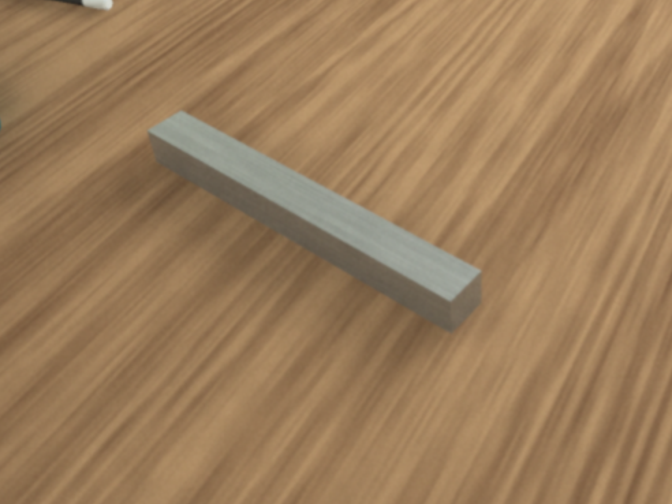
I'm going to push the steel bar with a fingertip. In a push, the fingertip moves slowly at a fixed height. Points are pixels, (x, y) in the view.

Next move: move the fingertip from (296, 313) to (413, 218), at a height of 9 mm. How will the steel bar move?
It slides, and turns counterclockwise by about 30° (seen from above).
